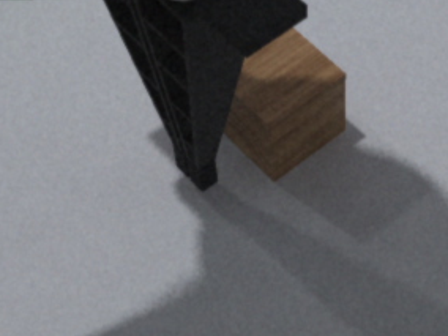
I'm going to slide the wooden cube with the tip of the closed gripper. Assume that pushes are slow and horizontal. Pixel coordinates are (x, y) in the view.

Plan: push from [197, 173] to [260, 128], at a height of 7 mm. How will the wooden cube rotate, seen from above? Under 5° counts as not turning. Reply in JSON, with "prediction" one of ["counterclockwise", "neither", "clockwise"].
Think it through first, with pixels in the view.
In the view, it goes mostly right.
The center of mass is at [278, 99]. Projected to the push's height, it's at [279, 116].
The push's line passes through the center of mass.
Pushing right, through the center of mass, slides it with almost no turn.
Answer: {"prediction": "neither"}
